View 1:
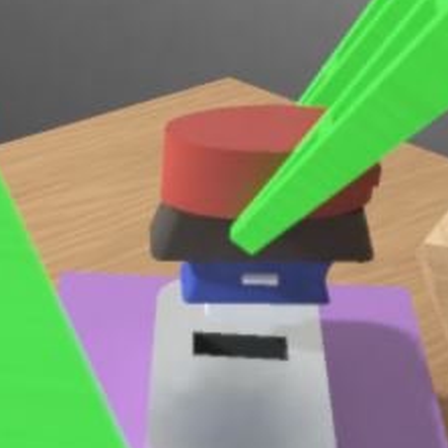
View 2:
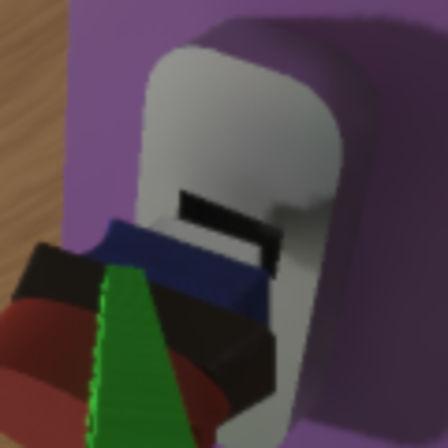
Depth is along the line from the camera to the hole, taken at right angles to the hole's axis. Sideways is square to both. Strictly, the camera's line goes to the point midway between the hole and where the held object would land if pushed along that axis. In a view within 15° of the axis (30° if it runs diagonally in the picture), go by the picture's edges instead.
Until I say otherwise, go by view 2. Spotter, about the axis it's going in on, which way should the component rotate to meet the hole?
Clockwise
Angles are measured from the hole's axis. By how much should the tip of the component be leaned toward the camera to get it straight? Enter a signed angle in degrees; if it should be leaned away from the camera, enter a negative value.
-7°
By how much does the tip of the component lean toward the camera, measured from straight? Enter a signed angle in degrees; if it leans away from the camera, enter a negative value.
7°
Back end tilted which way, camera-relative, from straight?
Away from the camera.
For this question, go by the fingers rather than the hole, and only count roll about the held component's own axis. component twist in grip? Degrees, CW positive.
-10°
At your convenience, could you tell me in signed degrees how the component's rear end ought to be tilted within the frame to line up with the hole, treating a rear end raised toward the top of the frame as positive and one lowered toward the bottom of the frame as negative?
+5°
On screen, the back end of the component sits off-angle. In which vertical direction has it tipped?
Down
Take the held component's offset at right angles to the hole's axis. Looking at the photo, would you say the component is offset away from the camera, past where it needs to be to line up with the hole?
No
